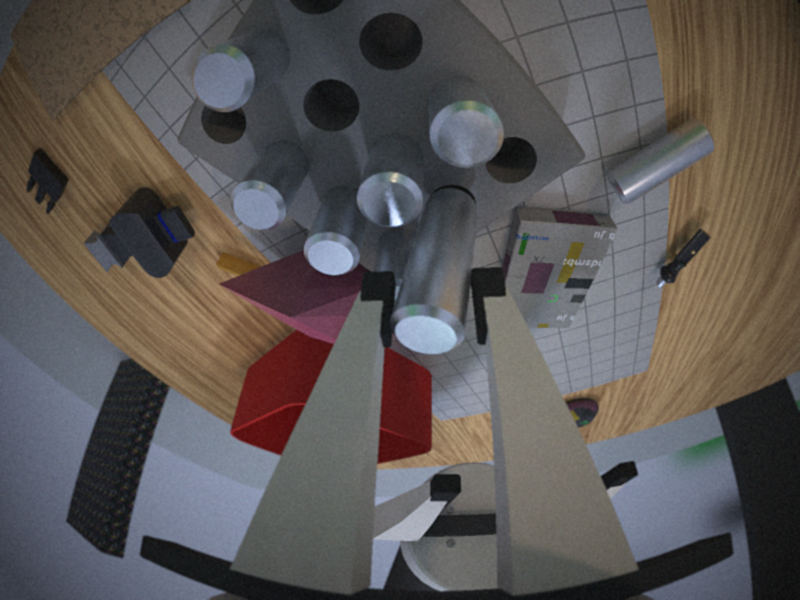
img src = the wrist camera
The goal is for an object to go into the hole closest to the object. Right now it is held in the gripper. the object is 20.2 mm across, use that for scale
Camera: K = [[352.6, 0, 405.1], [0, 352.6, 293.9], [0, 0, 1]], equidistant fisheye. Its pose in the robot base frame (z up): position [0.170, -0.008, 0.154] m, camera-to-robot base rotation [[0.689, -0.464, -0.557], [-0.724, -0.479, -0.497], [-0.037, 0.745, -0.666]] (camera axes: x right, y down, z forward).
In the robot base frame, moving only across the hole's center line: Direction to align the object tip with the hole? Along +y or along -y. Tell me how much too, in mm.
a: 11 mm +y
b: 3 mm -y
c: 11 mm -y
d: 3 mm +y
b
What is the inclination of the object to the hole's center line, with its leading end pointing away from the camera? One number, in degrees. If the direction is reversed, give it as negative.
2.8
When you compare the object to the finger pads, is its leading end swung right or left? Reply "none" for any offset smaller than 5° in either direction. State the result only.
Right
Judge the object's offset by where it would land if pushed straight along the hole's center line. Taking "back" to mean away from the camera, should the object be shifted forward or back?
back
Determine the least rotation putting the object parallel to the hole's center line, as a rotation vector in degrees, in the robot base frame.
[8, 6, 0]
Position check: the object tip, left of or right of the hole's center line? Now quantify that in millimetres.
0 mm
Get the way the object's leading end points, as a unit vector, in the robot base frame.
[0.10, -0.13, -0.99]
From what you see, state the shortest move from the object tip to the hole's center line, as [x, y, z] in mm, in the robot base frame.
[-2.4, -3.5, 0.0]
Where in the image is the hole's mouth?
(451, 205)
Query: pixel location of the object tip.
(451, 208)
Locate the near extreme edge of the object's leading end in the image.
(449, 190)
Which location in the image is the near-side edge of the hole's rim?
(448, 184)
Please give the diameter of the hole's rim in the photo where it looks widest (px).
49
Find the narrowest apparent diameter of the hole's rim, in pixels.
41
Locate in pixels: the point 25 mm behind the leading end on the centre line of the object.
(443, 248)
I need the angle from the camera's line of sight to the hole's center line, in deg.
34.0
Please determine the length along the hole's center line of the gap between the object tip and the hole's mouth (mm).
8
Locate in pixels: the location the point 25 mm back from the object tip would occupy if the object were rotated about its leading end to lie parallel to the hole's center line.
(456, 251)
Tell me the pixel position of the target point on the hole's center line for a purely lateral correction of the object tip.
(452, 217)
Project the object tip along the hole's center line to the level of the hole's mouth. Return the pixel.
(450, 197)
